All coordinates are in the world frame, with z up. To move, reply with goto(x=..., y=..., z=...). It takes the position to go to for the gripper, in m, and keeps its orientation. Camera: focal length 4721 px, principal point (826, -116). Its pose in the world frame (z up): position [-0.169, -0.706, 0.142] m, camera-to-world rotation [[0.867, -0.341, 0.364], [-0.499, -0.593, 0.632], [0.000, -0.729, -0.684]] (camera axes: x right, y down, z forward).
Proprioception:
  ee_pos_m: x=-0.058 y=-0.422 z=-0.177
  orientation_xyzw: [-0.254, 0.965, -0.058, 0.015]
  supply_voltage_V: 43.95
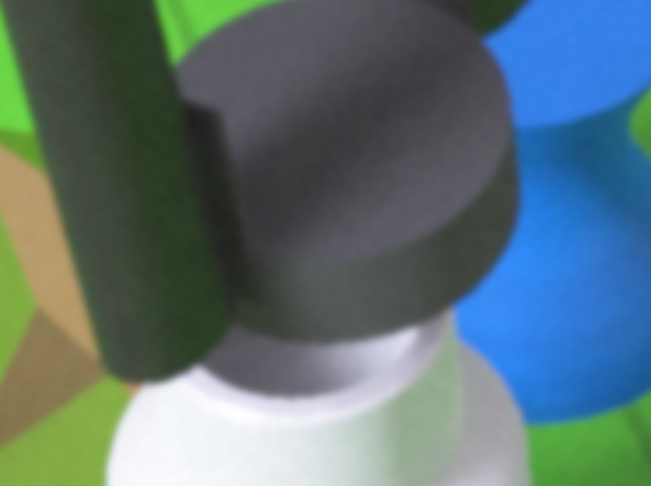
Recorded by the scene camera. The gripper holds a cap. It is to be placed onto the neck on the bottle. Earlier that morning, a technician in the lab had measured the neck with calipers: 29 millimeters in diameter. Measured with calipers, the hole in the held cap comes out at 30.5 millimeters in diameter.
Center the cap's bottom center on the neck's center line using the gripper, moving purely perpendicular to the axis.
goto(x=-0.063, y=-0.422, z=-0.177)
